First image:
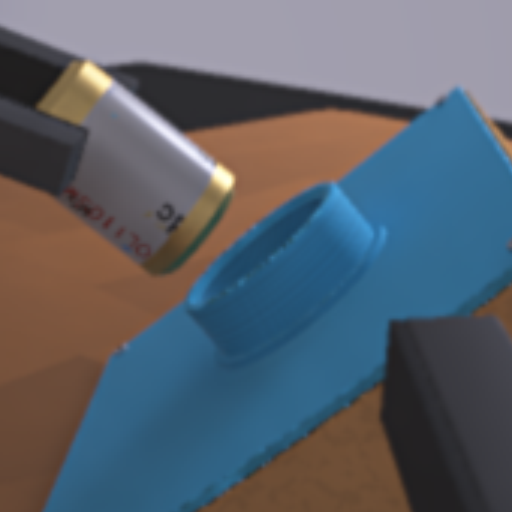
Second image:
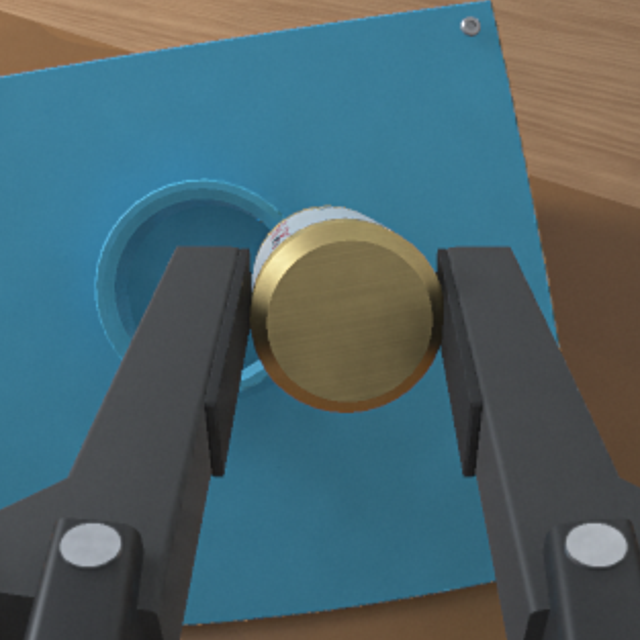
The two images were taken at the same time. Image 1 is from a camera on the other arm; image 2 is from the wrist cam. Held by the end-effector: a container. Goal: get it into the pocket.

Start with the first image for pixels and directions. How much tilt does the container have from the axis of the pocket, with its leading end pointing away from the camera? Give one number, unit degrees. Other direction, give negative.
1.1
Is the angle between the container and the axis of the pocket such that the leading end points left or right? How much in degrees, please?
Right, 11.4 deg
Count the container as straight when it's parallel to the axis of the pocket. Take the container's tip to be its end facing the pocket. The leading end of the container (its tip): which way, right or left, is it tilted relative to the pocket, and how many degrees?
Right, 11.4°
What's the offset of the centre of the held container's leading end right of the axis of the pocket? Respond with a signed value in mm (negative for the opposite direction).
-6.8
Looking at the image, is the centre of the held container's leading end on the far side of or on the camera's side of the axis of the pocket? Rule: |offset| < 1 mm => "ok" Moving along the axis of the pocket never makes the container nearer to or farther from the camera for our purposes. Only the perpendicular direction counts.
Camera's side
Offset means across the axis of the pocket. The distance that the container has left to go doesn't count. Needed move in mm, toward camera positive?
-21.4 mm
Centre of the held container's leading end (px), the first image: (200, 232)
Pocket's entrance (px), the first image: (257, 244)
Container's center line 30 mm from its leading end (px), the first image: (71, 130)
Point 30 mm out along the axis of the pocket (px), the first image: (161, 130)
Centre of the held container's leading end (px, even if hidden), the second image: (326, 277)
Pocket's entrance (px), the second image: (200, 288)
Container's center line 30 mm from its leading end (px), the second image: (344, 311)
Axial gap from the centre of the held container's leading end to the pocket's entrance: 12.7 mm
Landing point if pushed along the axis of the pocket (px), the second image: (327, 280)
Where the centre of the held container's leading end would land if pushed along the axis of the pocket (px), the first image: (244, 283)
